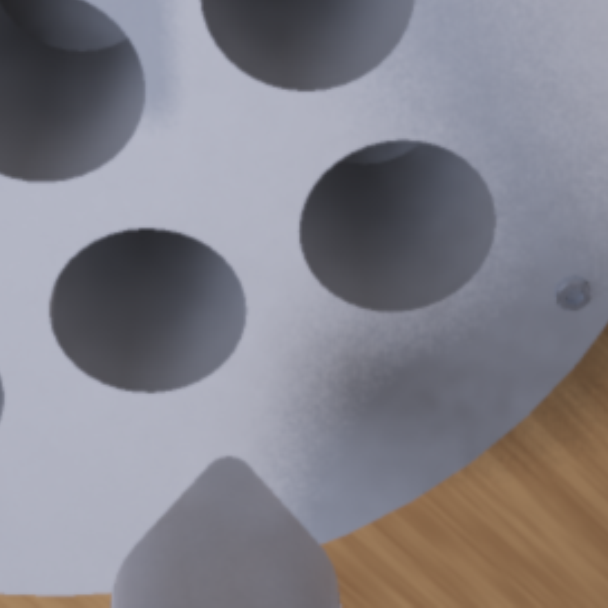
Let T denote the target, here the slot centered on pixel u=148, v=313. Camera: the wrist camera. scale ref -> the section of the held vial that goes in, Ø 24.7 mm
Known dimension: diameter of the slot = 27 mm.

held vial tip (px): (228, 477)
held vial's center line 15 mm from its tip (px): (227, 557)
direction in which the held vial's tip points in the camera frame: [-0.08, -0.31, 0.95]
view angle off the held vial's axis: 36°
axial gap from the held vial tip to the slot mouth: 22.9 mm
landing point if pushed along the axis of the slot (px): (229, 366)
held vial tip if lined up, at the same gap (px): (137, 420)
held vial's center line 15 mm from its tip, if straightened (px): (227, 567)

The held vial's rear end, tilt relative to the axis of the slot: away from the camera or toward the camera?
toward

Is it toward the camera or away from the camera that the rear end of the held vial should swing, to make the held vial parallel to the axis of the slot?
away

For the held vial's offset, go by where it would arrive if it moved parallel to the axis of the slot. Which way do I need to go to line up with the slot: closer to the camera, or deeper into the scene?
Closer to the camera.

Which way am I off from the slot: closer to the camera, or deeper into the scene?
Deeper into the scene.
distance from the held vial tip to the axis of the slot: 14.4 mm
